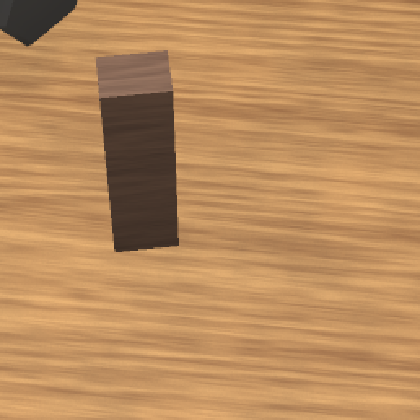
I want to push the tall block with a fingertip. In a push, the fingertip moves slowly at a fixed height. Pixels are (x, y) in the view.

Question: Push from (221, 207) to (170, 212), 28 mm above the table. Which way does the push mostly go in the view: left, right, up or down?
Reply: left

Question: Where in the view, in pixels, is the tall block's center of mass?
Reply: (139, 157)

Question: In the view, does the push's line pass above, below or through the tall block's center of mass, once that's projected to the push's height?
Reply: Below it

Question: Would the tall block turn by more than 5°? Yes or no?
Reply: Yes
